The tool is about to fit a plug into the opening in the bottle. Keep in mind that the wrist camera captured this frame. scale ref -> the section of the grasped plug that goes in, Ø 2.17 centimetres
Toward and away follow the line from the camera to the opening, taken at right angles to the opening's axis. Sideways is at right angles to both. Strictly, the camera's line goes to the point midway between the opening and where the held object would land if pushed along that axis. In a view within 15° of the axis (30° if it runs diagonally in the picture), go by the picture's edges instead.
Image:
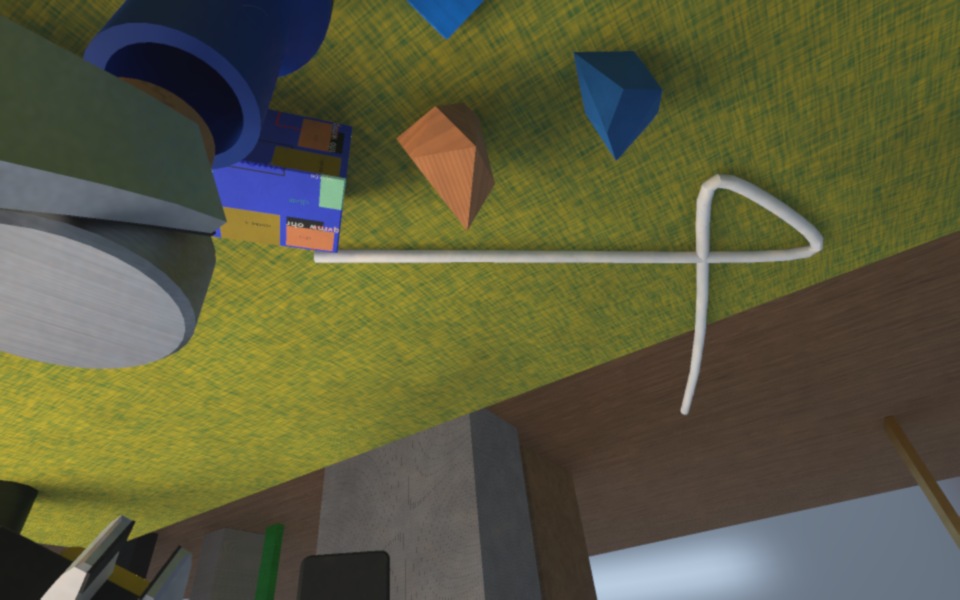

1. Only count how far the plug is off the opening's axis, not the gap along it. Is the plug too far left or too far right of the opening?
left
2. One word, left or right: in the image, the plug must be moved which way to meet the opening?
right
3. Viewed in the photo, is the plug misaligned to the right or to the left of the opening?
Left
